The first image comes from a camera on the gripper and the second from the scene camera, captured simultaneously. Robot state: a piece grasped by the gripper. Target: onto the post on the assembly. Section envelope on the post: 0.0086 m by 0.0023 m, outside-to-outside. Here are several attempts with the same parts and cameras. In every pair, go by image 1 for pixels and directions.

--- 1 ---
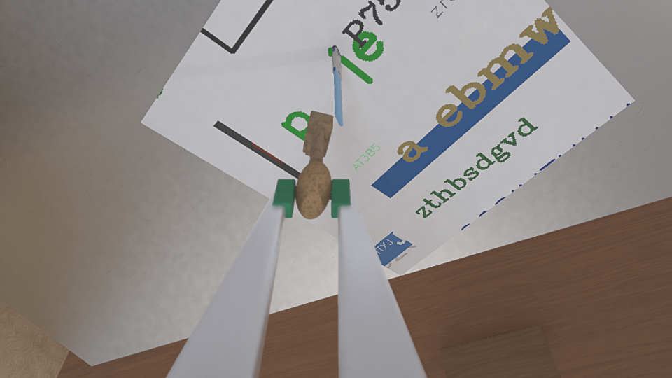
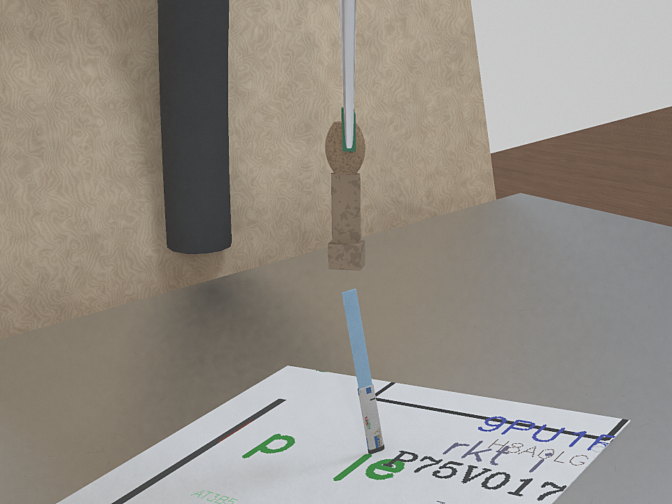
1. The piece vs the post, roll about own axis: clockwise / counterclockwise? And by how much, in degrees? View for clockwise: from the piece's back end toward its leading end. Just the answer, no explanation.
Clockwise, 36.7°
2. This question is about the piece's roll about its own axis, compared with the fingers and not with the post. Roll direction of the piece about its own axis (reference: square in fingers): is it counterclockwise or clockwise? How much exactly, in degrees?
Clockwise, 13.9°
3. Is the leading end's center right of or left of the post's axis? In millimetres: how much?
Left, 11.2 mm
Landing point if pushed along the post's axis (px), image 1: (318, 118)
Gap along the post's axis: 10.3 mm

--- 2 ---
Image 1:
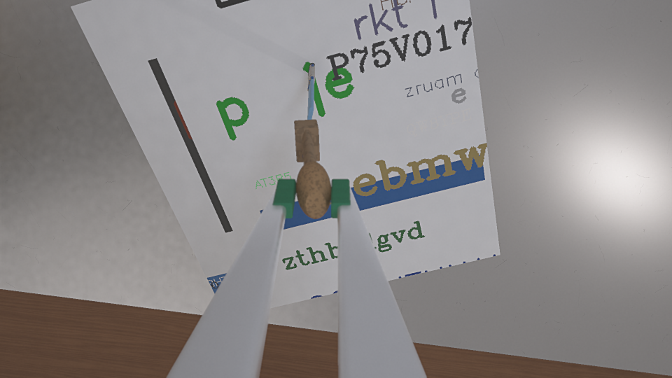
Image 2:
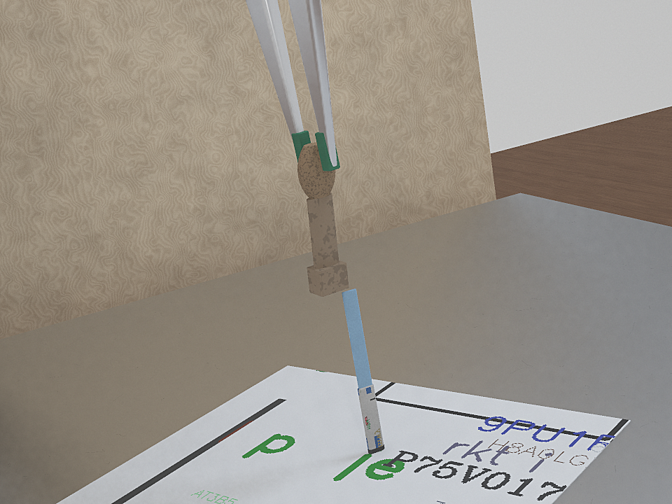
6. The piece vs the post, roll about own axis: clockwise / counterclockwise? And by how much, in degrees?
Counterclockwise, 13.9°
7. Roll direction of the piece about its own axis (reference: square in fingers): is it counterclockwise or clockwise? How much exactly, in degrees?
Counterclockwise, 1.3°
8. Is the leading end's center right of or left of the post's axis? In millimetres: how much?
Left, 1.9 mm
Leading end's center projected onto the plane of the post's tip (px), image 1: (306, 133)
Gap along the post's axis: 3.6 mm

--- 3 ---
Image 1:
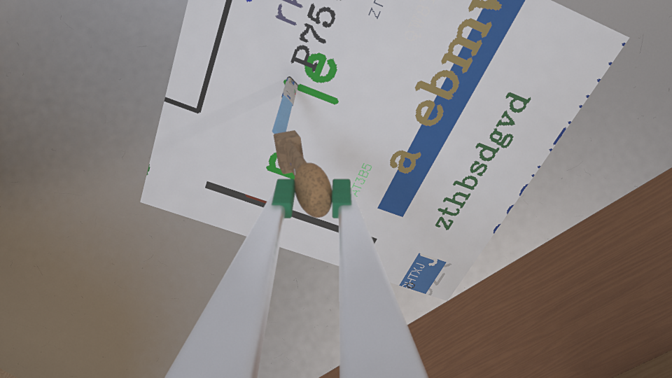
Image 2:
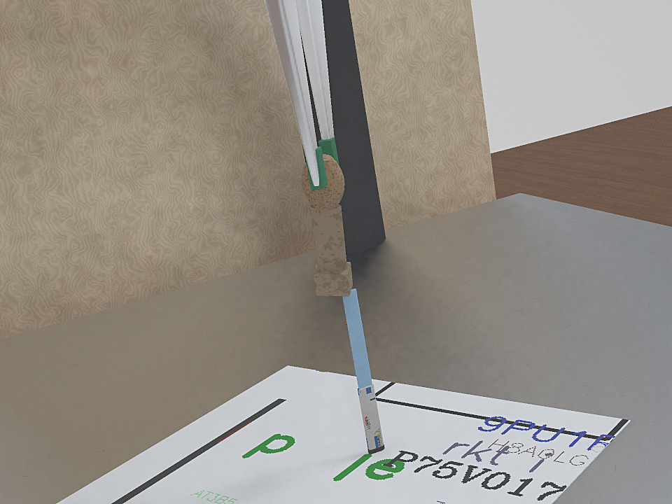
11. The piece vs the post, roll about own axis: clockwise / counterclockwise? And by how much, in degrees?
Clockwise, 34.7°
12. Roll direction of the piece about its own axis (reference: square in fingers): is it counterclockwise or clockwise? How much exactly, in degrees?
Counterclockwise, 6.7°
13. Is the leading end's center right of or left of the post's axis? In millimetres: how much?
Right, 6.3 mm
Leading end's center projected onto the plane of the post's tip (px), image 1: (287, 146)
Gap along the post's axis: 2.8 mm
